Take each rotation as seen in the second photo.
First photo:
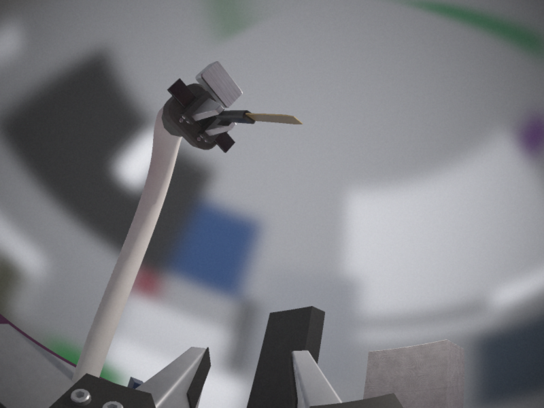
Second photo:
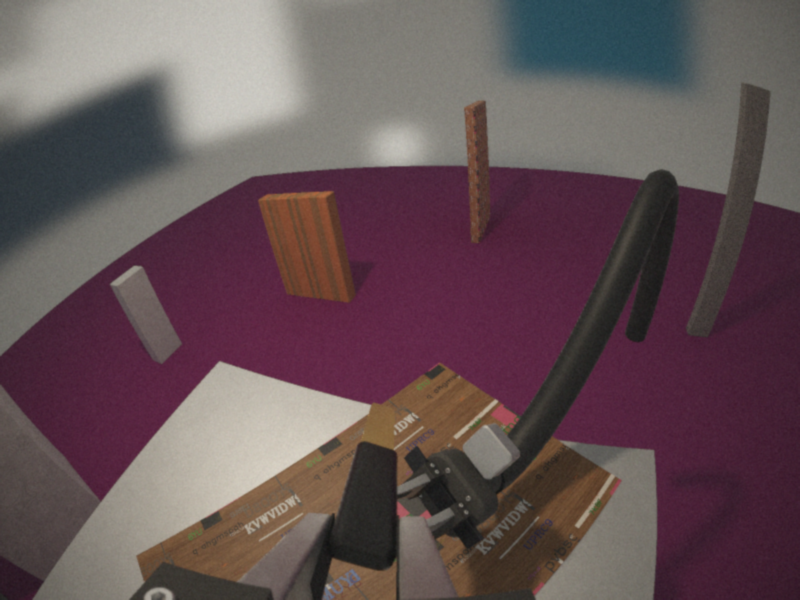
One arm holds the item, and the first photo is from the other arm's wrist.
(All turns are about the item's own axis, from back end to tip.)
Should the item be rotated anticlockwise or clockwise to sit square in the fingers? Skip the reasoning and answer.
anticlockwise
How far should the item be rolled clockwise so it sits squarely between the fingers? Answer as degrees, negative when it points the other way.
-18
